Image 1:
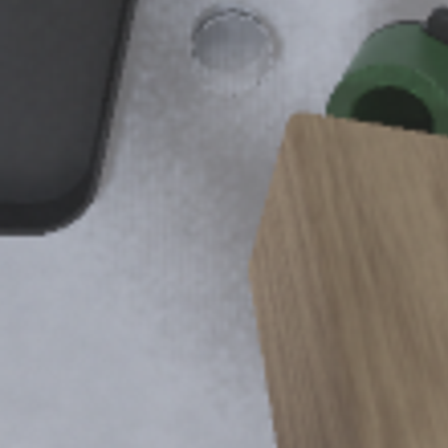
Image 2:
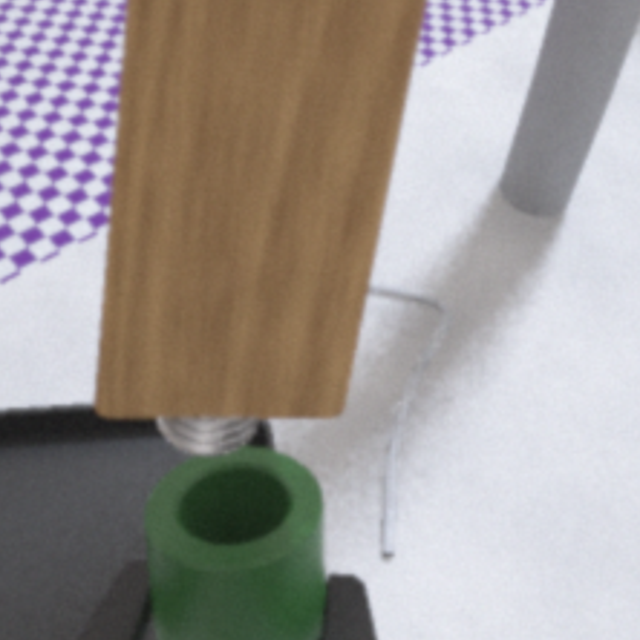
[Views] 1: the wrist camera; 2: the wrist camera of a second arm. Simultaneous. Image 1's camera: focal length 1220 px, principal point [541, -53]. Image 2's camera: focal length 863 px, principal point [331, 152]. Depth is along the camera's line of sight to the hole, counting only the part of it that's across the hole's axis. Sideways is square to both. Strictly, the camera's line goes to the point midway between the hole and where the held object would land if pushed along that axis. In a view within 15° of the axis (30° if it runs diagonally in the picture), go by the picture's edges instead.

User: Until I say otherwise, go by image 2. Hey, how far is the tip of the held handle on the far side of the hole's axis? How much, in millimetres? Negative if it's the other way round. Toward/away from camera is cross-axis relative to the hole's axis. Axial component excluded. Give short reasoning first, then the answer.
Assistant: Image 2: leading end at [208, 414], hole at [234, 501]
Image 1: leading end at [345, 159], hole at [391, 126]
Let g be the gap along the axis, d the offset away from image 2's camera, and s the offset to the right in image 2
s ≈ -3.1 mm
In image 2 it looks 12.7 mm out along the axis: 0.77 g + 0.64 d + 0.01 s = 12.7
In image 1 it looks -5.1 mm across the axis (right is positive): -0.99 d - 0.14 s = -5.1
Solving: g = 11.9 mm, d = 5.6 mm
Final answer: 5.6
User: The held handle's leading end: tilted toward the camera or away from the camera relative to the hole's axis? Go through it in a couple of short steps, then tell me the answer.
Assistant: If it were straight, the held handle would be seen about 56° from end-on
It's seen about 38° from end-on
Its rear end leans 56 - 38 = 18° toward the camera, so its leading end points away from the camera
Final answer: away
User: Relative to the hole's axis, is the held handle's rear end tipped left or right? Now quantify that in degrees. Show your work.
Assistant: Leading end at [208, 414]
50 mm back along its center line: [244, 151]
If it were straight, that would be at [186, 98]
The difference has a component of 52.3 px right
At about 7.92 px/mm, that's 52.3 / 7.92 = 6.6 mm
Its rear end leans asin(6.6 / 50) = 8° that way, so its leading end points left
Final answer: 8° right
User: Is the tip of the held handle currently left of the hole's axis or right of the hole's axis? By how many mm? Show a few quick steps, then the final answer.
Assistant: Leading end at [208, 414], hole at [234, 501]
Gap along the axis ≈ 11.8 mm
Pushed straight in, it lands at [212, 479]
Its miss has a component of 20.2 px left
Scale that way ≈ 6.57 px/mm
Offset = 20.2 / 6.57 = 3.1 mm
Final answer: 3.1 mm left
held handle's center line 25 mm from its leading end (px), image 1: [361, 222]
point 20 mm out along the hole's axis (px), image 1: [368, 175]
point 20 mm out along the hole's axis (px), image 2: [227, 386]
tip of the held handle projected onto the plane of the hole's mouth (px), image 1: [360, 131]
